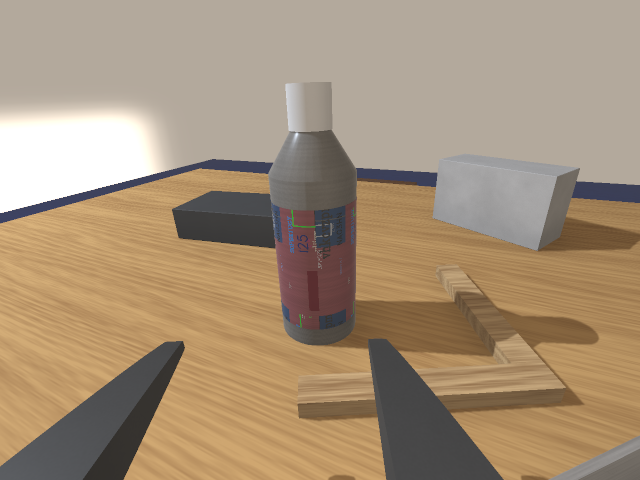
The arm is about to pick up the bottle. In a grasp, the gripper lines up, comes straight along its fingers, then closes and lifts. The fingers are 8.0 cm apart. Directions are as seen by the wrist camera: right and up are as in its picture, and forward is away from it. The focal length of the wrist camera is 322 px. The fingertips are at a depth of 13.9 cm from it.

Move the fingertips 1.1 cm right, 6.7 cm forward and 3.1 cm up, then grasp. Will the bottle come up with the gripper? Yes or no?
No

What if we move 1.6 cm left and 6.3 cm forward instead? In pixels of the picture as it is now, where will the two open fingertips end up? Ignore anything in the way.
(200, 312) and (327, 310)

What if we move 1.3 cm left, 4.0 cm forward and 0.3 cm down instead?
(190, 326) and (333, 324)

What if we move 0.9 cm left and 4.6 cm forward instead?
(202, 318) and (340, 316)

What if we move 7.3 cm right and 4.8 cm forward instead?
(343, 317) and (482, 315)

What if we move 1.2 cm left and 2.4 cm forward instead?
(180, 329) and (336, 326)

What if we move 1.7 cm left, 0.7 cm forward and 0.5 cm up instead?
(154, 329) and (328, 326)

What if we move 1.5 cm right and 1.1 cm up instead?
(218, 319) and (403, 316)

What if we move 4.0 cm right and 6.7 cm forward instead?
(289, 311) and (415, 309)
